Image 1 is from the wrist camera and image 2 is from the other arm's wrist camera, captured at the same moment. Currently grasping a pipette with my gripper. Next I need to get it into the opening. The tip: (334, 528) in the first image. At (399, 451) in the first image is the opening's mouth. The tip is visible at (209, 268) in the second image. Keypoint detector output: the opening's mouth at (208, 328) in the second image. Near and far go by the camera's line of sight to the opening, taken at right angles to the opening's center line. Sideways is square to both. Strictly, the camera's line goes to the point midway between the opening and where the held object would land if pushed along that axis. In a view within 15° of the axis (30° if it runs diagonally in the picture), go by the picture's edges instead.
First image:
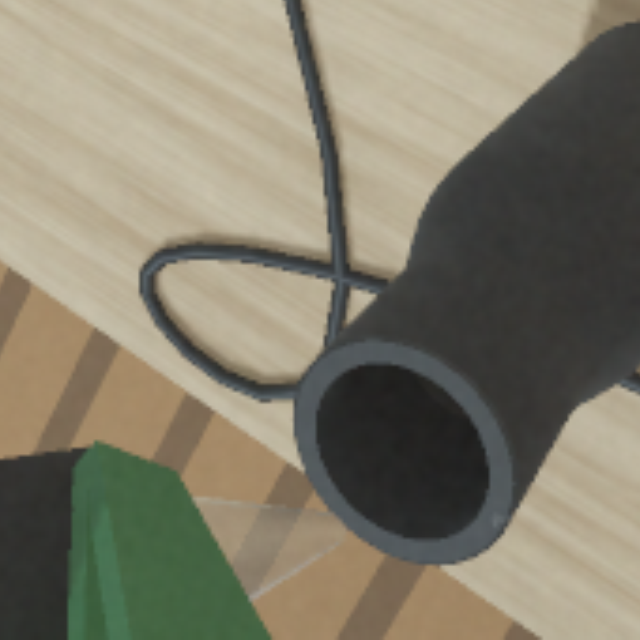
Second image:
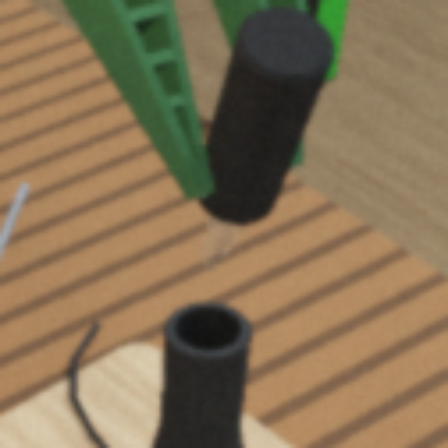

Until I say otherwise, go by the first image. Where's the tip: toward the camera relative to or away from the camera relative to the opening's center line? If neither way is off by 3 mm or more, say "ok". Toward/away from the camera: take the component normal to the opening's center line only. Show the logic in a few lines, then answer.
The first image: tip at (334, 528), opening at (399, 451)
The second image: tip at (209, 268), opening at (208, 328)
Let g be the gap along the axis, d the offset away from the first image's camera, and s the offset to the right in the first image
s ≈ -0.4 mm
In the first image it looks 8.2 mm out along the axis: 0.51 g + 0.86 d = 8.2
In the second image it looks 13.2 mm out along the axis: 0.77 g + 0.38 d + 0.51 s = 13.2
Solving: g = 18.0 mm, d = -1.1 mm
=> ok

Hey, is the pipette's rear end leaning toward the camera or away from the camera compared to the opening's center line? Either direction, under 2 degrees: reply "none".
Toward

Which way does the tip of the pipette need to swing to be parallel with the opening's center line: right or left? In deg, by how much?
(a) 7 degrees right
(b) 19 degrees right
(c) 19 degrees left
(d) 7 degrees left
c
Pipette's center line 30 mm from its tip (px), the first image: (84, 583)
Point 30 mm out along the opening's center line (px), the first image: (274, 615)
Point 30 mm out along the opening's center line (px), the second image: (216, 219)
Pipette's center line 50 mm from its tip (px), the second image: (263, 110)
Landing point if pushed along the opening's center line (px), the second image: (204, 331)
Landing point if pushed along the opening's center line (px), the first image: (403, 438)
